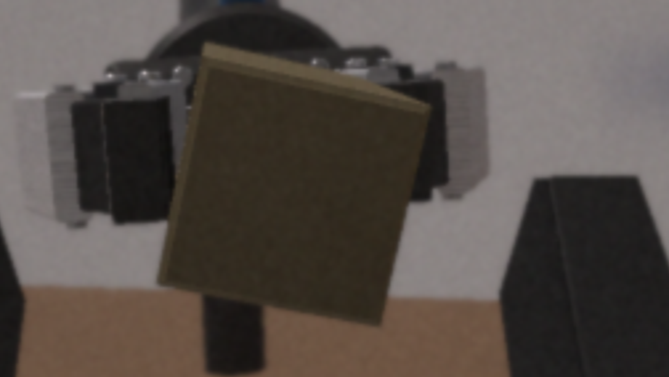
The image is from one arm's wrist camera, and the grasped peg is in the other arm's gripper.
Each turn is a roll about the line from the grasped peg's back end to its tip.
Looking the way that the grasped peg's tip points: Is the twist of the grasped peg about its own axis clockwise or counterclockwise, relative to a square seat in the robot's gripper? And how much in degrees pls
Counterclockwise, 16°
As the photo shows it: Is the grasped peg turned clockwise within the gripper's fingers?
Yes
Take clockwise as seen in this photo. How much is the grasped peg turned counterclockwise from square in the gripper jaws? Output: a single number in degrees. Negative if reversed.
-16
